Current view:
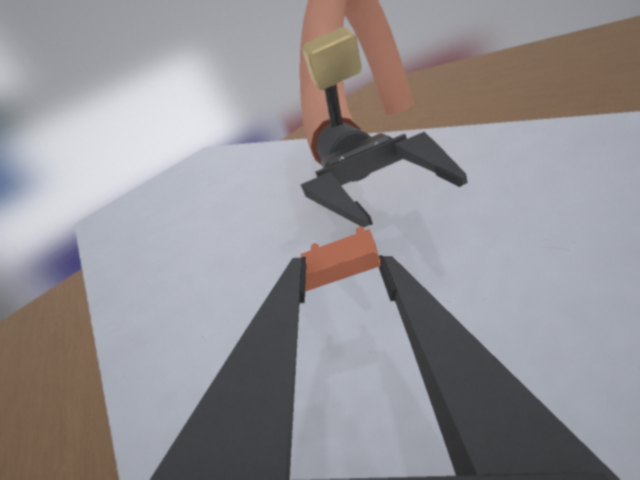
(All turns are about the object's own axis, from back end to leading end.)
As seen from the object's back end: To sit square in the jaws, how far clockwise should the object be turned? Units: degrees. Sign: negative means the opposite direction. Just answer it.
23
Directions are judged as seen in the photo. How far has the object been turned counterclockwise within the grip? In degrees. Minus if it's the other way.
23
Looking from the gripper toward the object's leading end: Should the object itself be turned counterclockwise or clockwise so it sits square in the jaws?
clockwise
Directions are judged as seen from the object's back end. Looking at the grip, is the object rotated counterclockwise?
yes
